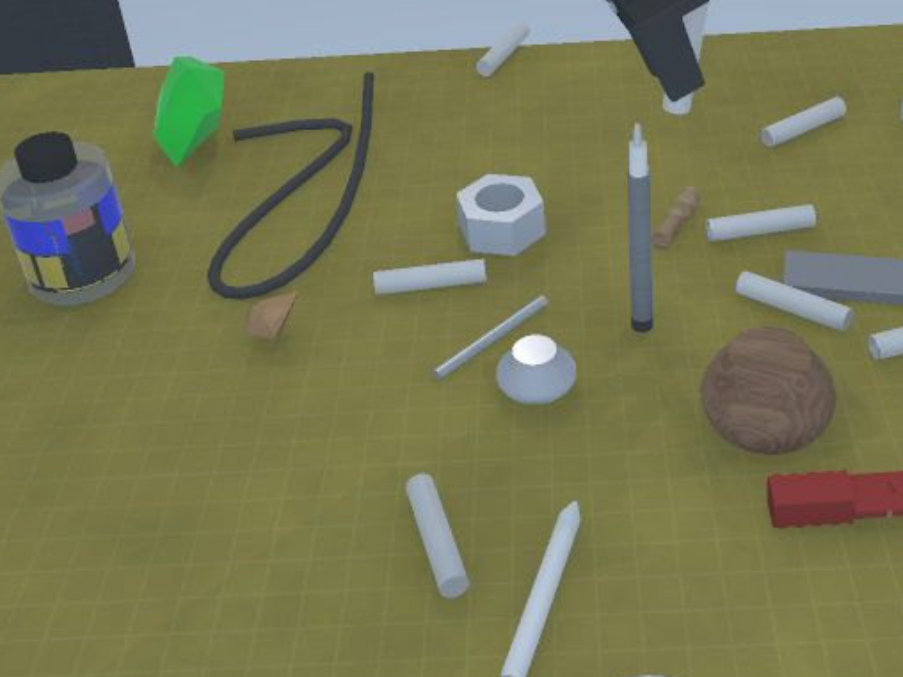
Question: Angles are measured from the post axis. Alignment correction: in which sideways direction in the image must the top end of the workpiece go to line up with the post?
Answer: Left

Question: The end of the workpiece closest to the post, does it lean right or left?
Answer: It leans left.

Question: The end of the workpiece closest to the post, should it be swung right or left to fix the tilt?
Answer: It should be swung right.

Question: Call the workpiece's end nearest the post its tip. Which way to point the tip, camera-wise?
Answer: Away from the camera.

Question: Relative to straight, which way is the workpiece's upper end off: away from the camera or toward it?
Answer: Its upper end is off away from the camera.

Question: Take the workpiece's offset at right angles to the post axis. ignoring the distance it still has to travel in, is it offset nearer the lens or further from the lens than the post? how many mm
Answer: nearer the lens, 11.9 mm

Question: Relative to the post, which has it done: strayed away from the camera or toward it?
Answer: toward

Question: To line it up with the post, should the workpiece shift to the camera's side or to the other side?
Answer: the other side

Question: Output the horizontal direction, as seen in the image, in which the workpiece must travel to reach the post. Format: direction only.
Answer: left

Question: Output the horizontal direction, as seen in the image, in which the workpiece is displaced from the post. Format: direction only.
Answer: right
